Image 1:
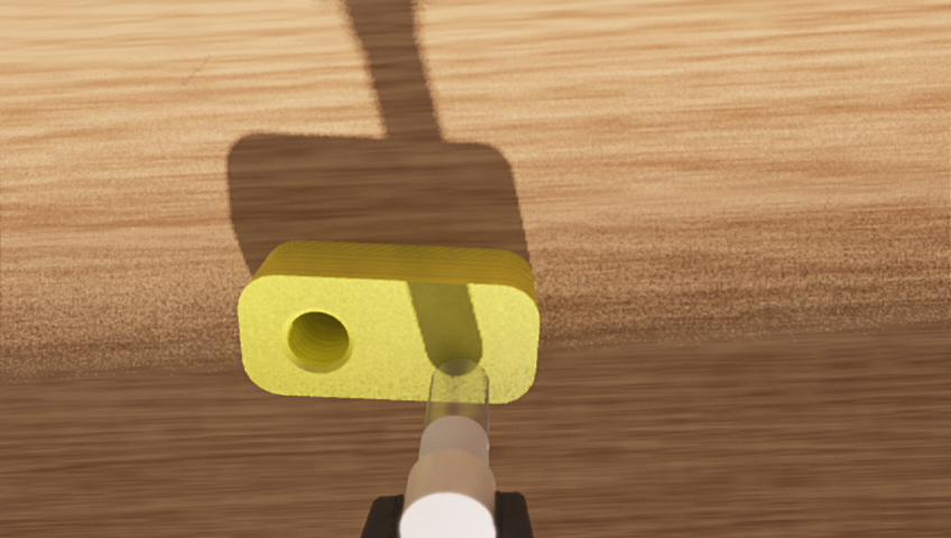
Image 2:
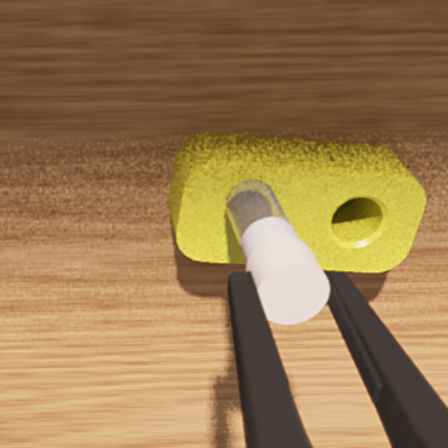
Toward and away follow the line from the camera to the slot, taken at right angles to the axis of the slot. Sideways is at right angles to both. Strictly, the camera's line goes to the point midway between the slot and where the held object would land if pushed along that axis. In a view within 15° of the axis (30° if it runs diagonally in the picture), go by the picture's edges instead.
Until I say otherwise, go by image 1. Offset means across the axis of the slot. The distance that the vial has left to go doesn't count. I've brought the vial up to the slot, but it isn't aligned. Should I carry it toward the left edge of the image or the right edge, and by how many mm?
The left edge, 32.0 mm
